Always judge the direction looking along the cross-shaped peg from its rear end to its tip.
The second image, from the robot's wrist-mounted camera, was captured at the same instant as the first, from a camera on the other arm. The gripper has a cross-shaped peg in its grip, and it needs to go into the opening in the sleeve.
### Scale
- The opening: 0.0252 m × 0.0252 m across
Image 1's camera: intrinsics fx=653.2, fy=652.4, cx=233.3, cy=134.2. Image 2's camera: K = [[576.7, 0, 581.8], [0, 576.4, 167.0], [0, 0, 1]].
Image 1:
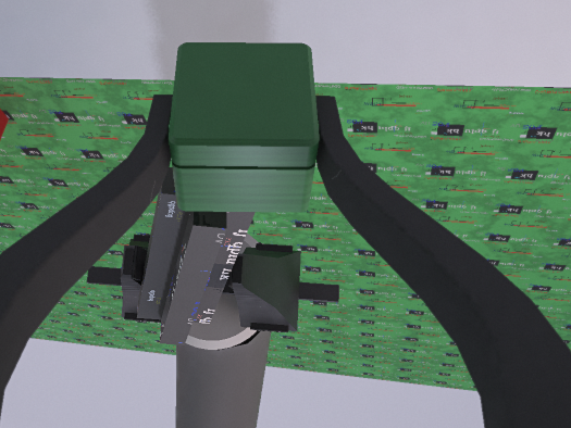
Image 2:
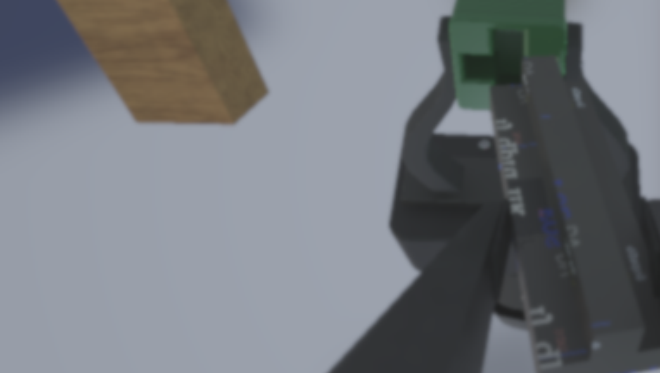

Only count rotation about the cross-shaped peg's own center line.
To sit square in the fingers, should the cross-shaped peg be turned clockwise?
No

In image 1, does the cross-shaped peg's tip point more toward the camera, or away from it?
Toward
